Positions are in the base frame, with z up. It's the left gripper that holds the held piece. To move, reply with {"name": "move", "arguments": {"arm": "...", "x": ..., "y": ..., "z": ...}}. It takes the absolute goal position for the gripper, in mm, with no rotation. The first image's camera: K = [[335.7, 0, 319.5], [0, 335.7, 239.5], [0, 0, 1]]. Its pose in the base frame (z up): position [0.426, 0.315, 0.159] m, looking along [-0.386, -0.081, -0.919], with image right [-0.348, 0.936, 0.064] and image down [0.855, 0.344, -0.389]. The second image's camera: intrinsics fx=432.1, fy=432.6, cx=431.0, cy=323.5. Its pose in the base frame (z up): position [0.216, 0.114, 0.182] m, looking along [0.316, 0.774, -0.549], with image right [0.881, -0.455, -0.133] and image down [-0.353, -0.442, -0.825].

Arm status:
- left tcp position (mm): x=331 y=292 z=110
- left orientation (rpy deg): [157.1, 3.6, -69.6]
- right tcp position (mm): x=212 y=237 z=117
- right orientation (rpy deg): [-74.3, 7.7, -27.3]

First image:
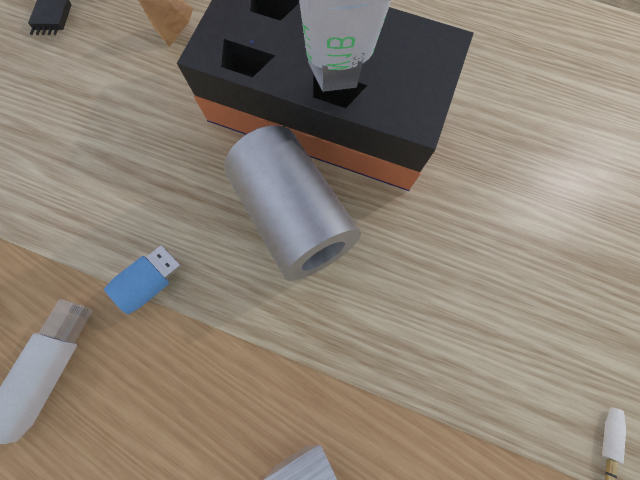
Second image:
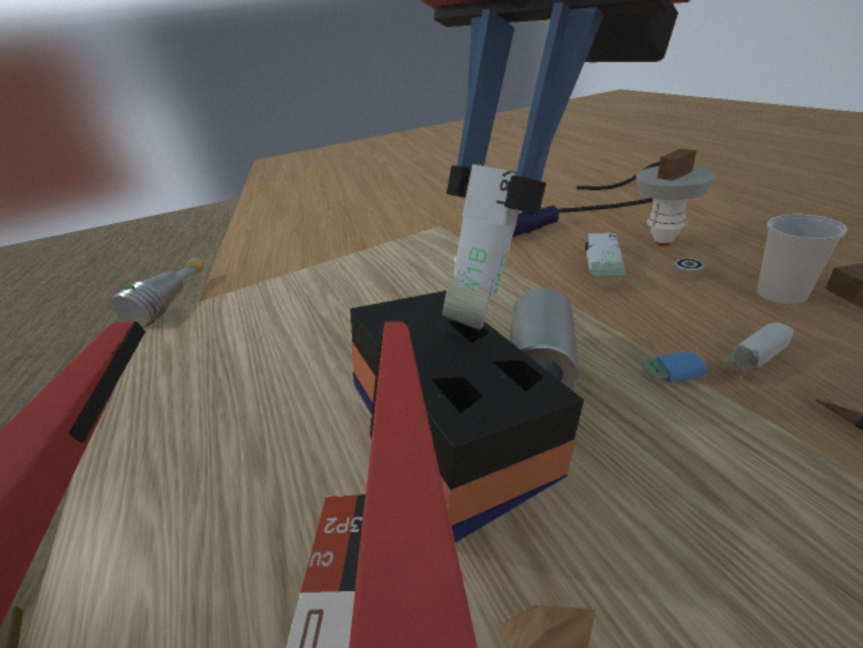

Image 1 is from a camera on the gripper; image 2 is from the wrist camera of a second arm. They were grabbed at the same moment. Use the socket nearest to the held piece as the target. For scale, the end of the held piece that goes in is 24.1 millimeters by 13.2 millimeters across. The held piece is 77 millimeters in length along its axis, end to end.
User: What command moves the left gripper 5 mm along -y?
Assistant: {"name": "move", "arguments": {"arm": "left", "x": 331, "y": 287, "z": 110}}

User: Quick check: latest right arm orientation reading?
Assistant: [-74.3, 7.7, -27.3]
